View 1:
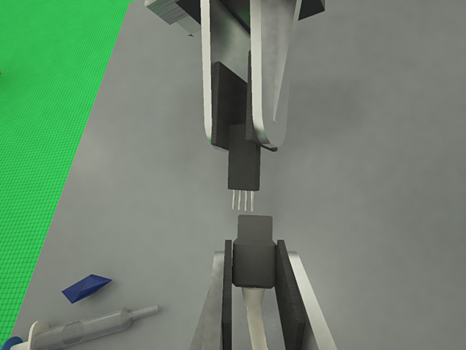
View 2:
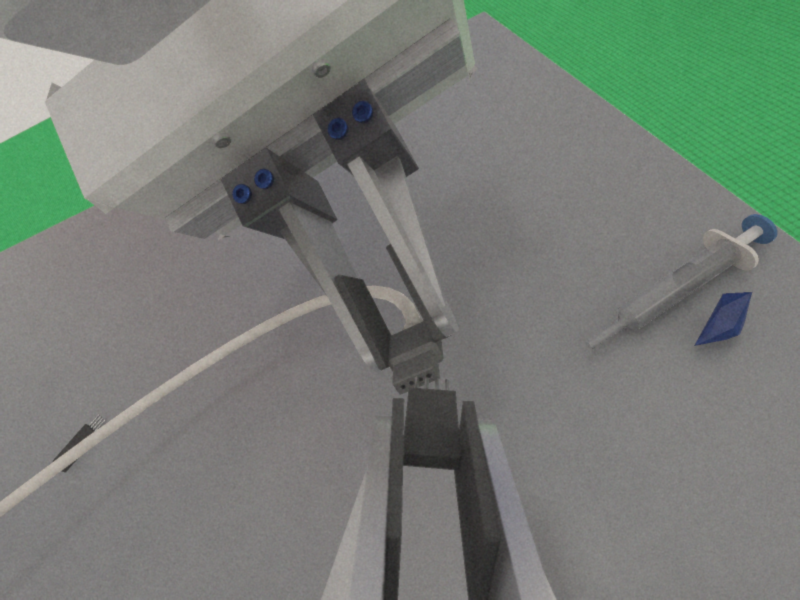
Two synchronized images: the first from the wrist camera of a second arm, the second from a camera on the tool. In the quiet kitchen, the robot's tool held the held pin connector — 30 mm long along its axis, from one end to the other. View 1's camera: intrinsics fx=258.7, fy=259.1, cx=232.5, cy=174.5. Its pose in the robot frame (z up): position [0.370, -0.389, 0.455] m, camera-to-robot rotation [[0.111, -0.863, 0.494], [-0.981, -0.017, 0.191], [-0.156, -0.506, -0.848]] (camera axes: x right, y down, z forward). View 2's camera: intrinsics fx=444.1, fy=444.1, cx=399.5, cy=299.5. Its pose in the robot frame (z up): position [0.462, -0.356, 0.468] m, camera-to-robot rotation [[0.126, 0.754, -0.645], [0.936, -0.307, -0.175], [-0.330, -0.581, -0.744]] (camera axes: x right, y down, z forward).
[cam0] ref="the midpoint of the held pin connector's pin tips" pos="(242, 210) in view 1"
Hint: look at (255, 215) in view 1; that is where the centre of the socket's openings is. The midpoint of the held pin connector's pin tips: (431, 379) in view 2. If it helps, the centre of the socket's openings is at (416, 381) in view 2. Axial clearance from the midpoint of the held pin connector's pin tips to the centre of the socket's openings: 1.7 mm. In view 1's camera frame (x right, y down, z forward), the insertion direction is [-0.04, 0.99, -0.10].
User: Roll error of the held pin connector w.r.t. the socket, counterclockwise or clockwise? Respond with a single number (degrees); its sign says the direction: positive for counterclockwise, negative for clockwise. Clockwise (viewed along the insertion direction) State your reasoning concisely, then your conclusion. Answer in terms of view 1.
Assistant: Across its leading end, its midline runs from (232, 208) to (253, 211)
Matched to the socket, that would run from (230, 209) to (254, 210)
So it's rolled about 30° clockwise
Answer: -30
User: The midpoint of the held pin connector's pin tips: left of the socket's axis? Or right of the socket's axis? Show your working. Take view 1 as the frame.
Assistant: Leading end at (242, 210), socket at (255, 215)
Gap along the axis ≈ 1.7 mm
Pushed straight in, it lands at (242, 215)
Its miss has a component of 12.7 px left
Scale that way ≈ 2.82 px/mm
Offset = 12.7 / 2.82 = 4.5 mm
Answer: left
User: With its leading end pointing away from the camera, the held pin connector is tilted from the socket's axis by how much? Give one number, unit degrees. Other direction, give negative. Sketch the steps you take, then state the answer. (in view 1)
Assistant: If it were straight, the held pin connector would be seen about 88° from end-on
It's seen about 81° from end-on
Its back end leans 88 - 81 = 7° towards the camera, so its leading end points away from the camera
Answer: 7
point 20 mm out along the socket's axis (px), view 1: (256, 159)
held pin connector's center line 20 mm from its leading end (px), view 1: (244, 153)
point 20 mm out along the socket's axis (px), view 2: (417, 437)
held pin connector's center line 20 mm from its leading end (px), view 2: (431, 428)
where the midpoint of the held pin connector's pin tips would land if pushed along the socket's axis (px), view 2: (431, 375)
